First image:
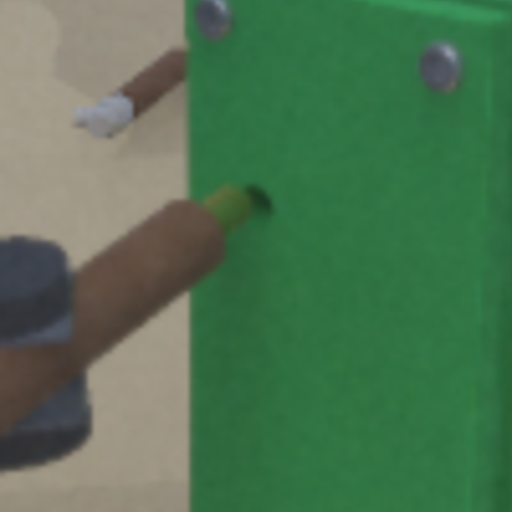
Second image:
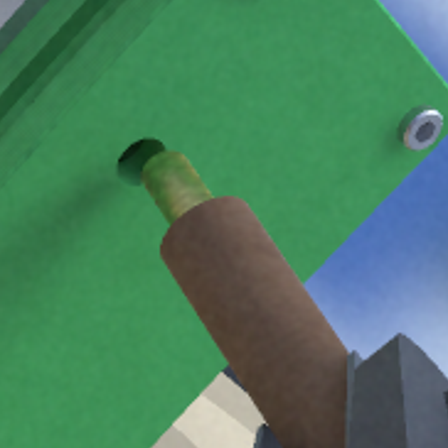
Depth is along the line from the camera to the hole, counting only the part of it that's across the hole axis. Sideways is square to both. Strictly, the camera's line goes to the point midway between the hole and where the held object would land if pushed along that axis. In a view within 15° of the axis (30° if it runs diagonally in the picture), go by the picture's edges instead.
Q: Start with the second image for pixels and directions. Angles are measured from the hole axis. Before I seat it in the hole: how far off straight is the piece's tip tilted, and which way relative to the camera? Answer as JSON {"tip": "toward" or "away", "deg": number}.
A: {"tip": "toward", "deg": 8}
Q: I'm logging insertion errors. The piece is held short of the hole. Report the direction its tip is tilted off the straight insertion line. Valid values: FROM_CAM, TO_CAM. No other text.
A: TO_CAM
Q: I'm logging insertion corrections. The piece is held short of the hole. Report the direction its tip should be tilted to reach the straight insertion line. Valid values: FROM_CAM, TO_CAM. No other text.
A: FROM_CAM
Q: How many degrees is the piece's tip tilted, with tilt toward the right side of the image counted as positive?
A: 8°
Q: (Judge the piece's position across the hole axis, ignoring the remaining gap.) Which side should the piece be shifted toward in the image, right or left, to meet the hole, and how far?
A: Left, 1.1 mm
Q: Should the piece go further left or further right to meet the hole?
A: left
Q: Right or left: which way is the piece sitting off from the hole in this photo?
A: right
